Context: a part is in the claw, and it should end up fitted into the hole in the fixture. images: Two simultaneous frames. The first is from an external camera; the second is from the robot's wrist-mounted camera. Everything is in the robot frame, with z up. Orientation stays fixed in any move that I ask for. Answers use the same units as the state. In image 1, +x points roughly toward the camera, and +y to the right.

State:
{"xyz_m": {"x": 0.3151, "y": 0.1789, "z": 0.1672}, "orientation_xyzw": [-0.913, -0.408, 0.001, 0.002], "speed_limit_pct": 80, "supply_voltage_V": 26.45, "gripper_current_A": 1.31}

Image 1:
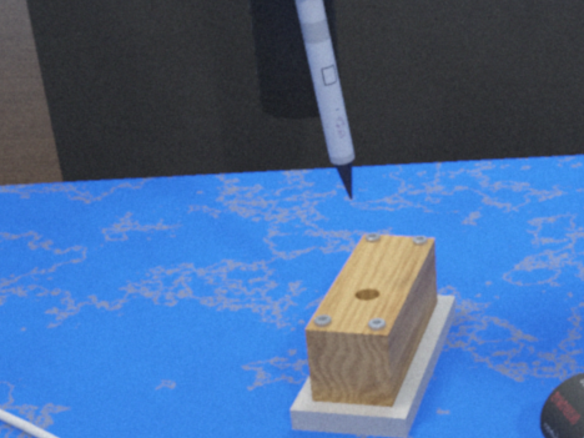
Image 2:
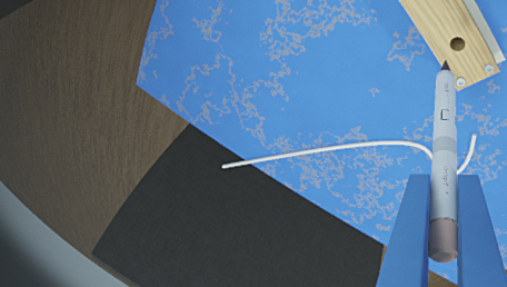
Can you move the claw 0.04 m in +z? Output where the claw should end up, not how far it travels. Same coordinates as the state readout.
{"x": 0.3151, "y": 0.1789, "z": 0.2072}

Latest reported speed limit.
80%

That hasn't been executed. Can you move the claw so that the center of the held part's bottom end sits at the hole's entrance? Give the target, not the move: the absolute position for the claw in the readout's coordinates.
{"x": 0.3218, "y": 0.1830, "z": 0.1286}
